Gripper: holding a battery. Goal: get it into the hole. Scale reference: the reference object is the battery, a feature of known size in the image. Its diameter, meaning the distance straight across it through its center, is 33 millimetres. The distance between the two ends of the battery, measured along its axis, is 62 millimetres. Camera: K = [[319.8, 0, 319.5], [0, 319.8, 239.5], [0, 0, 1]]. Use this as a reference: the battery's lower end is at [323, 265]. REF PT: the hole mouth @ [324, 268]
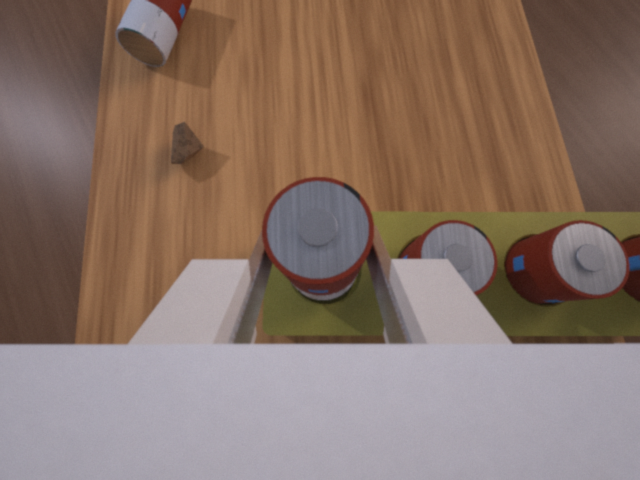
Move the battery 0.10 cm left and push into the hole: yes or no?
No. That move goes the wrong way. Move the battery 0.10 cm right. Then guide it straight in.
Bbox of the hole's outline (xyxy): [290, 235, 359, 303]
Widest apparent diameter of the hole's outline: 69 px
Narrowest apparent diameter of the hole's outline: 68 px
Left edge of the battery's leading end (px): [288, 265]
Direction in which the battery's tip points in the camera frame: [0.03, 0.25, 0.97]
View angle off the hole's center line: 9 degrees
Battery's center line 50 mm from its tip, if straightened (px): [324, 239]
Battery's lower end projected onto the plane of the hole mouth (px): [322, 267]
